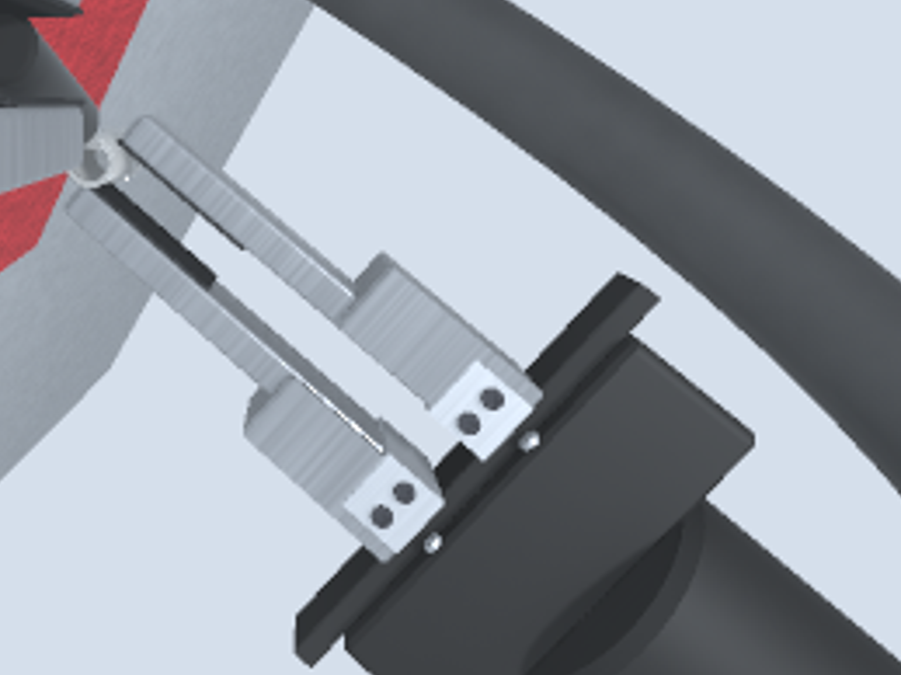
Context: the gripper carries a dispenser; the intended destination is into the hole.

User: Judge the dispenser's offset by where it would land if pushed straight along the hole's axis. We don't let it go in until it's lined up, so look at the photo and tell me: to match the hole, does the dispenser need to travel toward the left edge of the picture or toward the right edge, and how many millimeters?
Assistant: Toward the left edge, 4 mm
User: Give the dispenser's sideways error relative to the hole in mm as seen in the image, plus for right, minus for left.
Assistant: +4 mm
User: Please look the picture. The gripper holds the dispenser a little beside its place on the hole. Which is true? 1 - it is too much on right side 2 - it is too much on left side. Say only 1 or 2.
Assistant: 1
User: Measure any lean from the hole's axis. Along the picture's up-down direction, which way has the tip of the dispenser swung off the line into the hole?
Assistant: Downward
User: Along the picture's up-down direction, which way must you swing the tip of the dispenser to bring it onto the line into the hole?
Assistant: Upward
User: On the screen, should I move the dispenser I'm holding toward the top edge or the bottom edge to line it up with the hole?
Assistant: bottom
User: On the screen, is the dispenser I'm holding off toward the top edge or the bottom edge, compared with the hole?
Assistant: top
